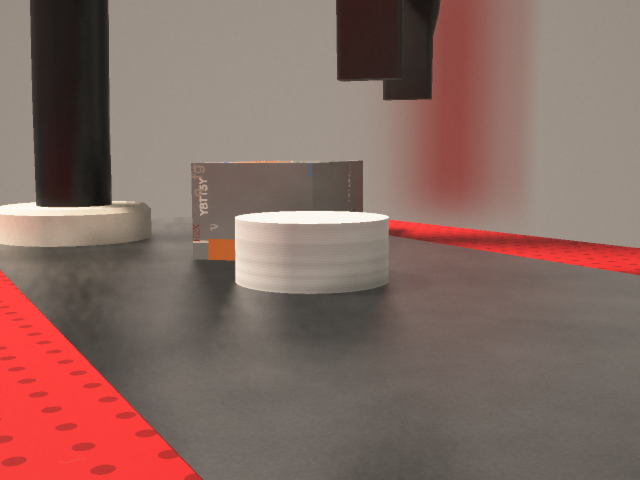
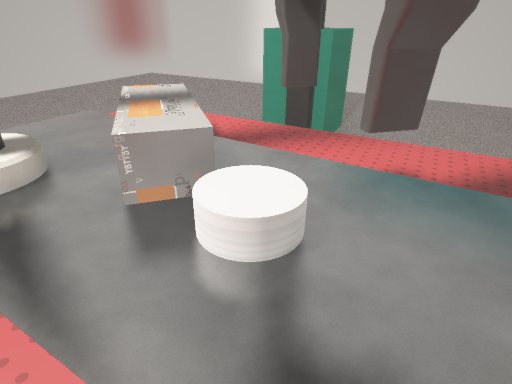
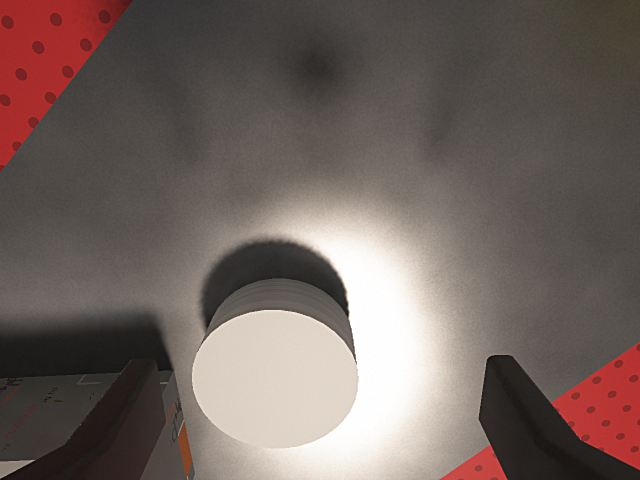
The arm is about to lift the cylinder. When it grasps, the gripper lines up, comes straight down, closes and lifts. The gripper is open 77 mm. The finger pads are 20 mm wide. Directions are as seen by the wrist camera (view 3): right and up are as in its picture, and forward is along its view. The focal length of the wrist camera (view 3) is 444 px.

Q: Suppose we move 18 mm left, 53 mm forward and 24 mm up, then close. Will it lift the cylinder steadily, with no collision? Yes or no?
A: No
